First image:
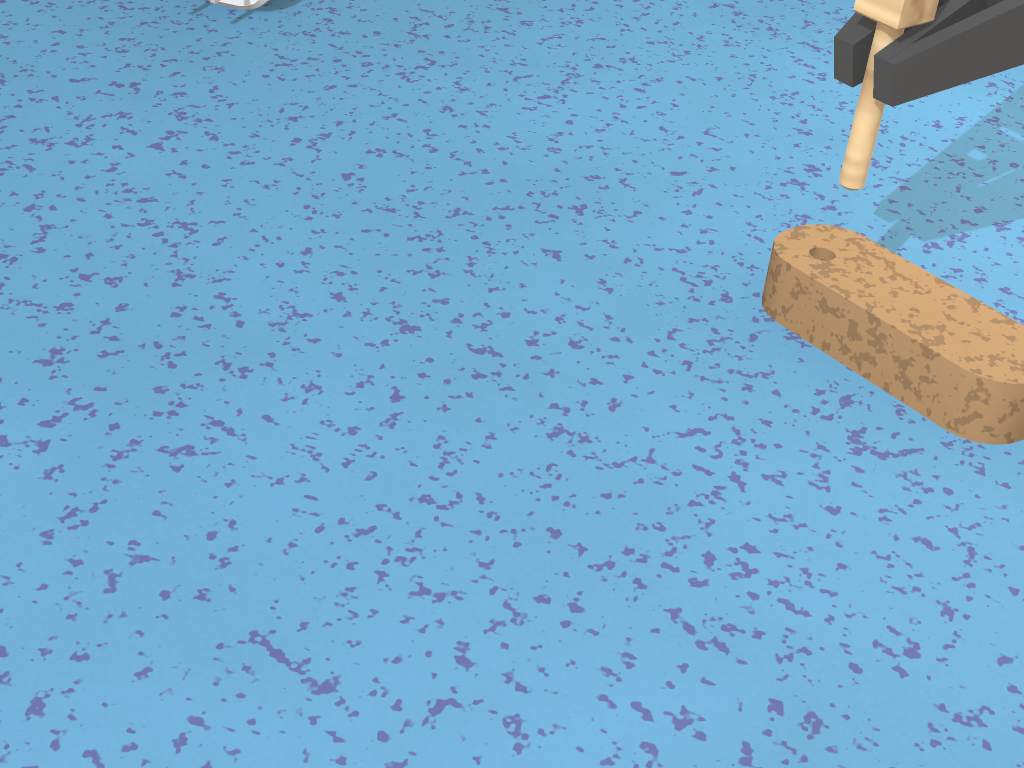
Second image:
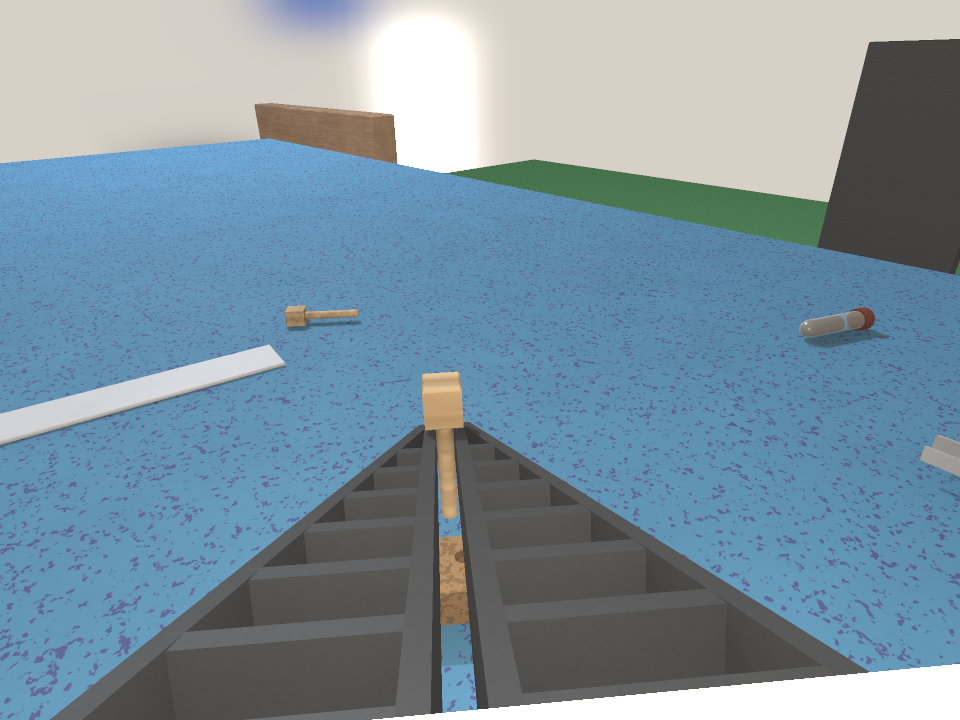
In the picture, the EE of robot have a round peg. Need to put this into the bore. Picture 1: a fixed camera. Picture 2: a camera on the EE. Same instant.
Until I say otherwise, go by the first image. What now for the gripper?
Shift the round peg 2.4 mm to the left and 2.5 mm further from the camera. Then slide it straight in.
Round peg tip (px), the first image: [850, 186]
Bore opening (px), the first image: [822, 253]
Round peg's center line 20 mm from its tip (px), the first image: [874, 91]
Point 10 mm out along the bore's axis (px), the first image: [832, 210]
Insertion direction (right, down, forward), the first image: [-0.08, 0.82, 0.56]
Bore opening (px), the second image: [463, 556]
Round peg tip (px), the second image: [450, 514]
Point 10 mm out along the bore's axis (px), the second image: [462, 532]
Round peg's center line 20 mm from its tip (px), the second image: [446, 461]
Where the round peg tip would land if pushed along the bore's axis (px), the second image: [452, 556]
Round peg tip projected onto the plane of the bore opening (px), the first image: [832, 262]
